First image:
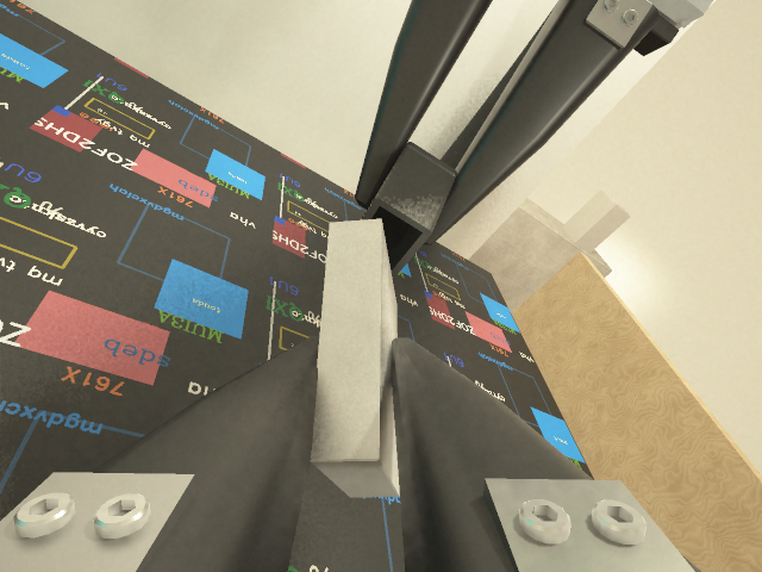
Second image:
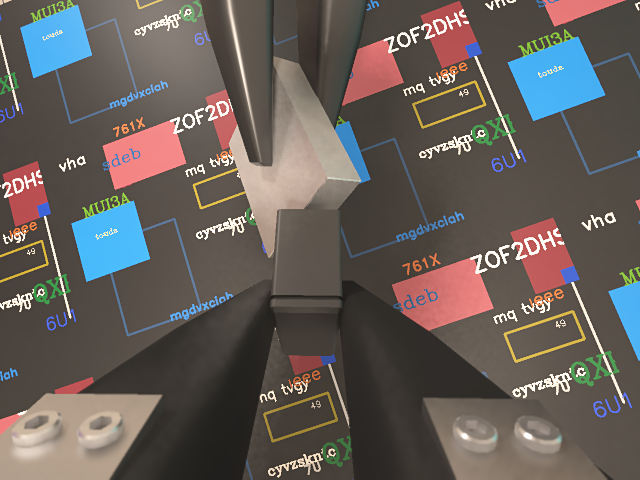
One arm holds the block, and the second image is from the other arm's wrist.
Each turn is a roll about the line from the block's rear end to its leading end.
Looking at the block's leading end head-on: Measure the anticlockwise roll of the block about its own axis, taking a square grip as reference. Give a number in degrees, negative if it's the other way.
-8
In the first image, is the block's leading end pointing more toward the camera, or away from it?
away
